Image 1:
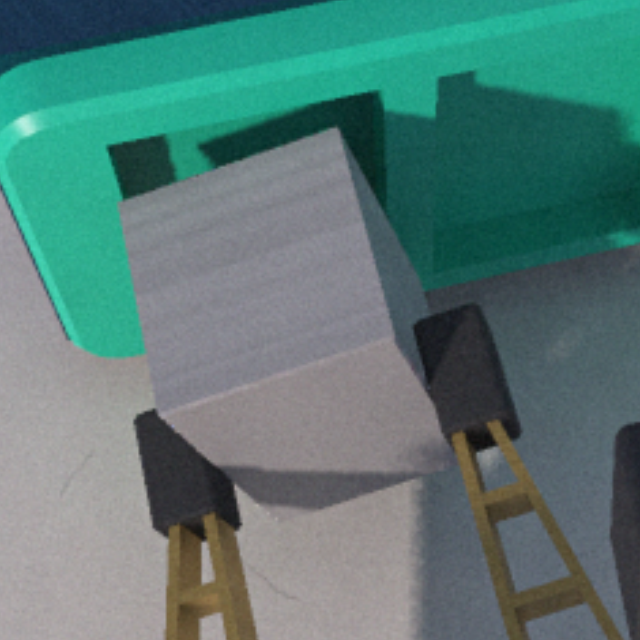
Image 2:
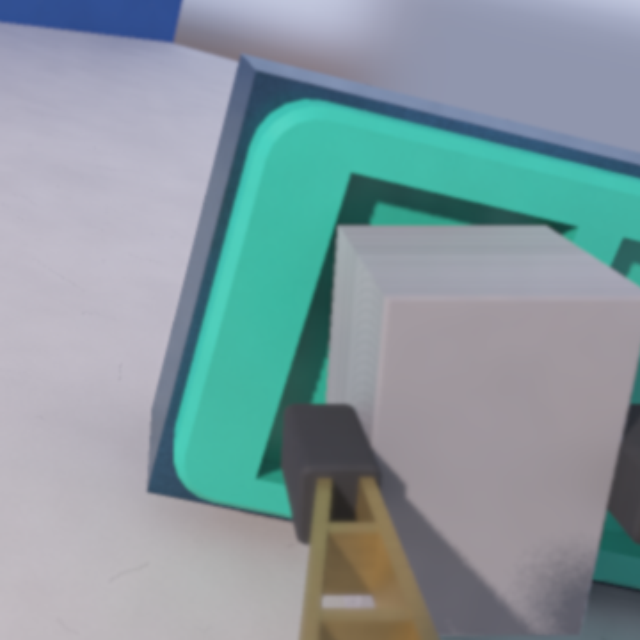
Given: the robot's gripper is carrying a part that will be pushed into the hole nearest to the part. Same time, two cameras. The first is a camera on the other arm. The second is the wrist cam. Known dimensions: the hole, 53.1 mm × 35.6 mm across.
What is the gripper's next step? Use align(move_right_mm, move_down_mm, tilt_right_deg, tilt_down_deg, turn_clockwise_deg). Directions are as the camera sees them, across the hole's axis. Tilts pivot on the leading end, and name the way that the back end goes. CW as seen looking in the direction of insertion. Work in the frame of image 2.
align(-1.6, -0.7, 0, 0, 13)
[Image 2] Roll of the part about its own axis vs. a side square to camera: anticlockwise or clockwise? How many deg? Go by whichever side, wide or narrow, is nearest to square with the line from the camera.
34 deg clockwise
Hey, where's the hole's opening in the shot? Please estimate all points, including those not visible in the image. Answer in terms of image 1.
[264, 222]
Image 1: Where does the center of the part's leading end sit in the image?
[281, 242]
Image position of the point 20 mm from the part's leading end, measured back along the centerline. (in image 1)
[312, 368]
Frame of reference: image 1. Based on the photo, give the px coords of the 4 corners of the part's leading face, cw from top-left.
[116, 200], [336, 124], [419, 277], [236, 339]
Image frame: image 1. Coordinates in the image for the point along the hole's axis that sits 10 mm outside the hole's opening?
[278, 283]
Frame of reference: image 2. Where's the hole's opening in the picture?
[407, 360]
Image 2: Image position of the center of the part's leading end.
[423, 373]
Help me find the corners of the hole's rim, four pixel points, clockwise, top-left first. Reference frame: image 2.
[350, 171], [579, 226], [456, 520], [255, 479]
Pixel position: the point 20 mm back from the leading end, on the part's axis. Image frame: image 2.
[464, 437]
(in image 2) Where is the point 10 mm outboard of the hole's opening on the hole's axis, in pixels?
[424, 387]
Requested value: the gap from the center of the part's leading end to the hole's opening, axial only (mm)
3.6
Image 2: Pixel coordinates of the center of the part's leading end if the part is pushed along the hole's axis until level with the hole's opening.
[417, 364]
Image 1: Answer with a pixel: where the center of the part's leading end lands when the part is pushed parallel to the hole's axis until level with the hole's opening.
[276, 221]
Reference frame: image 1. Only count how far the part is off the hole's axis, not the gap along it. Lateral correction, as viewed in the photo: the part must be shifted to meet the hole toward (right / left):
Left
